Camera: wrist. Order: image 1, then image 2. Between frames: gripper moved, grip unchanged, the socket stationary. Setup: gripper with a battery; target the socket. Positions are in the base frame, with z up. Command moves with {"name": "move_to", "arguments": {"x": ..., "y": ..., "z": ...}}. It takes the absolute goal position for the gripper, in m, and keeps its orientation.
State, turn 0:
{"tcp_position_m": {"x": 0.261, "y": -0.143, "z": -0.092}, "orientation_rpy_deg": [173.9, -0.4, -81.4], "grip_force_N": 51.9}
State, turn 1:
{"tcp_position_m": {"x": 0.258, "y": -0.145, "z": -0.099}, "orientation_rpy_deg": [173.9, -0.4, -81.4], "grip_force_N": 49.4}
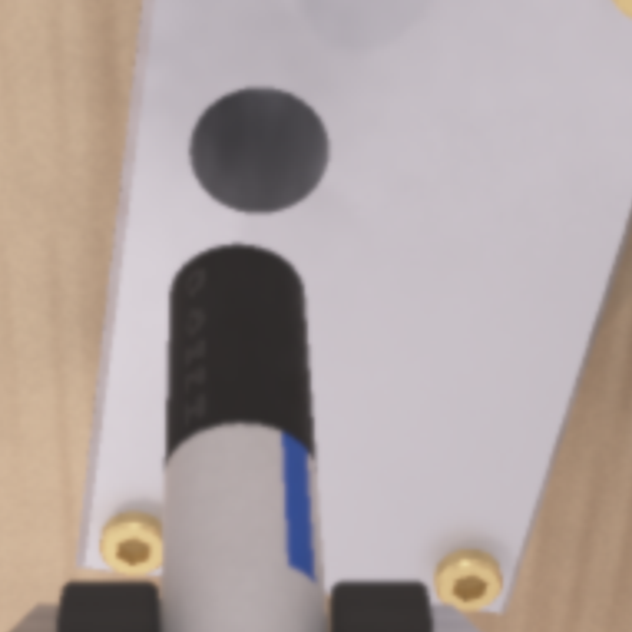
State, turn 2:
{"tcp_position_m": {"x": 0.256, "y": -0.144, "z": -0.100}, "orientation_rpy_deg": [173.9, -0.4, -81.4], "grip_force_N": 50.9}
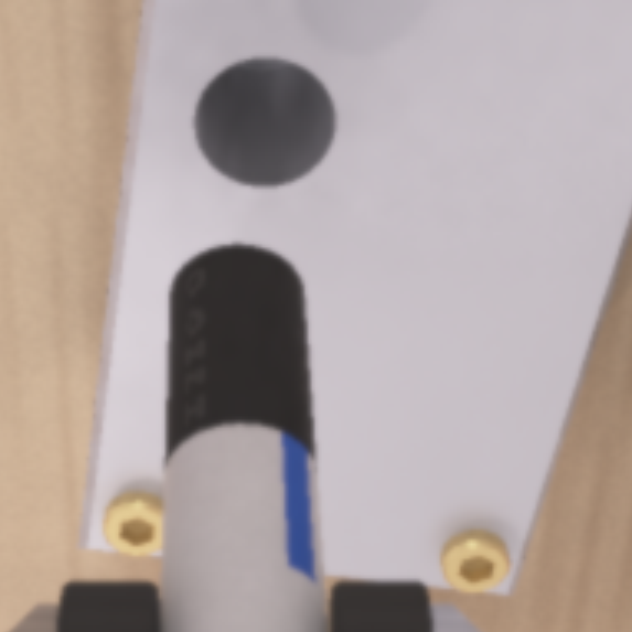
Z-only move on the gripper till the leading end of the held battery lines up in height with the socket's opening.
{"name": "move_to", "arguments": {"x": 0.256, "y": -0.144, "z": -0.117}}

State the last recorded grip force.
50.9 N

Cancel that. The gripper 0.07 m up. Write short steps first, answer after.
Now at {"x": 0.256, "y": -0.144, "z": -0.100}
Move by {"x": 0.000, "y": 0.000, "z": 0.070}
x: 0.256 + 0.000 = 0.256
y: -0.144 + 0.000 = -0.144
z: -0.100 + 0.070 = -0.030
=> {"name": "move_to", "arguments": {"x": 0.256, "y": -0.144, "z": -0.030}}
